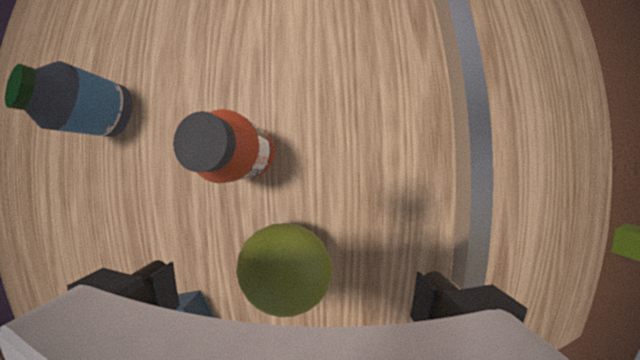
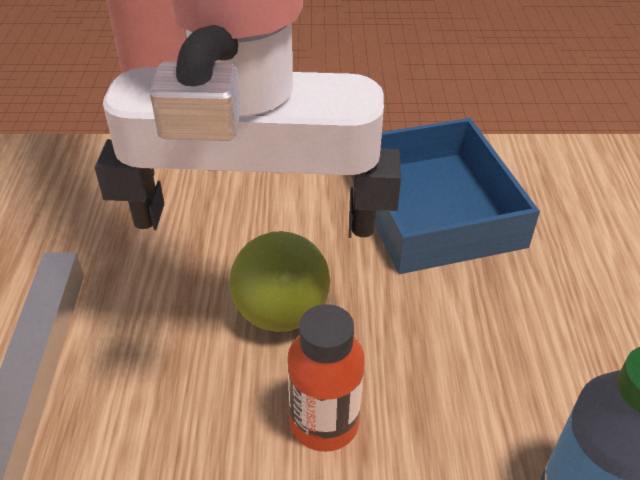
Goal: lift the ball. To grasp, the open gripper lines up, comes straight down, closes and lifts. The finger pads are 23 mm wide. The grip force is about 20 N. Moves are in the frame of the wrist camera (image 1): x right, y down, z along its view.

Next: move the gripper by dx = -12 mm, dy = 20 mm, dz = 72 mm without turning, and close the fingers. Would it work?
Yes.

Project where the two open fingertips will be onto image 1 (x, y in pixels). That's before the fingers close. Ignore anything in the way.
(213, 272) and (361, 280)

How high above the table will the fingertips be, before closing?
30 mm
